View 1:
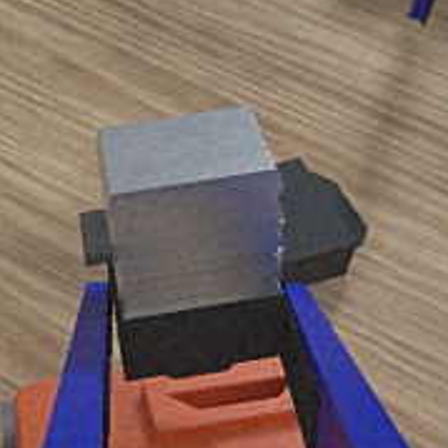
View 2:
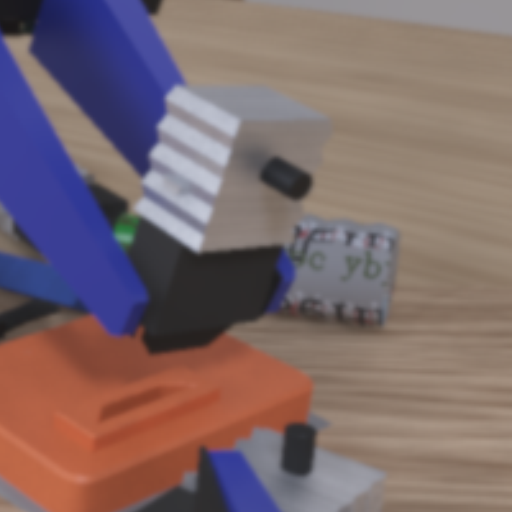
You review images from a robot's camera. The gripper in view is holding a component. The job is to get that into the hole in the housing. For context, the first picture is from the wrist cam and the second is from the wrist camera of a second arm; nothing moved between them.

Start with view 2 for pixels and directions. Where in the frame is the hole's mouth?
(139,398)
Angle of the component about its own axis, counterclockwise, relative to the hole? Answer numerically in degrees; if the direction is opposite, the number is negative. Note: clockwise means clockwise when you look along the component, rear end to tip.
-4
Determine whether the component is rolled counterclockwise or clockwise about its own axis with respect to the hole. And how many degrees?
Clockwise, 4°
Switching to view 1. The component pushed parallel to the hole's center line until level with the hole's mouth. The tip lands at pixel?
(195,397)
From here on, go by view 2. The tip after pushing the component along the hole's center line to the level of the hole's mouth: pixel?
(170,388)
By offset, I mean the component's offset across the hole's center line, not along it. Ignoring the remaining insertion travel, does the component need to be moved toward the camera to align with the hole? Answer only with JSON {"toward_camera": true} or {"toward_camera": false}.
{"toward_camera": true}
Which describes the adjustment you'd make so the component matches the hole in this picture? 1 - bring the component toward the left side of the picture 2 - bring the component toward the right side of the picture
1
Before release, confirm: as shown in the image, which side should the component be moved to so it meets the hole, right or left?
Left
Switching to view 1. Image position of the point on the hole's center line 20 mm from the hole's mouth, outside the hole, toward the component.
(250,331)
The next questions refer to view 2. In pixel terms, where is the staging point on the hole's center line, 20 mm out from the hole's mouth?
(150,308)
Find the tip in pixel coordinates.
(175,348)
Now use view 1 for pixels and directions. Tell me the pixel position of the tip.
(200,370)
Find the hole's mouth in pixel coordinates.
(236,393)
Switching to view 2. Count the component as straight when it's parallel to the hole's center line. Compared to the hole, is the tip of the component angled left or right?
Left.
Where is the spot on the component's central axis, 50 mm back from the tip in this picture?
(250,114)
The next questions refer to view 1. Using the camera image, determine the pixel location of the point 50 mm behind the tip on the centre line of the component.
(184,159)
